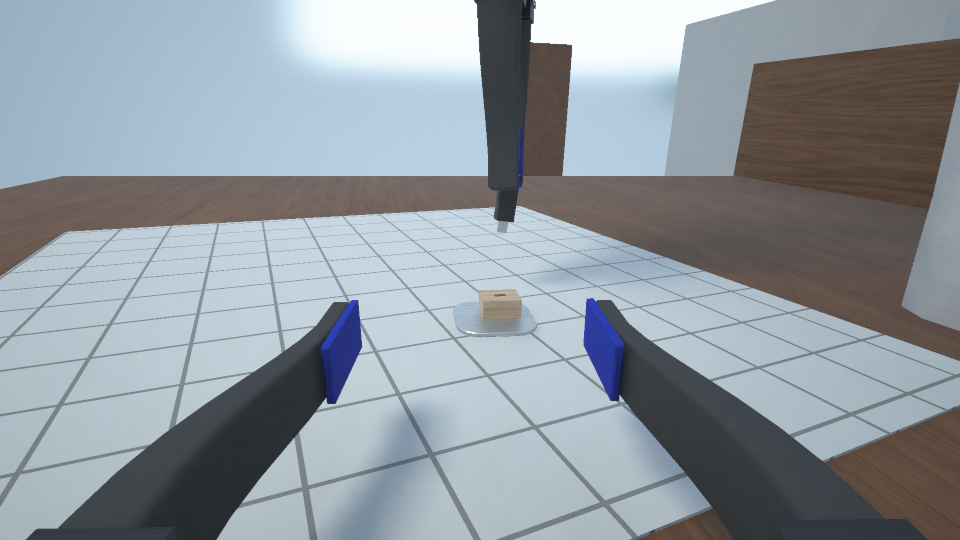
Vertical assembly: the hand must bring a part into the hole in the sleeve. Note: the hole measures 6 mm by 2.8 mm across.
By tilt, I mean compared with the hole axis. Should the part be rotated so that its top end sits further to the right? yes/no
no

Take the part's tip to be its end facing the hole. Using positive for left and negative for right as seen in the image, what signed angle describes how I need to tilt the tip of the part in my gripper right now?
-6°

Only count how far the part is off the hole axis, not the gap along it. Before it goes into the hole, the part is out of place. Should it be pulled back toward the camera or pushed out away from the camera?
Pulled back

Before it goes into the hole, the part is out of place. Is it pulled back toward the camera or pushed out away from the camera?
Pushed out
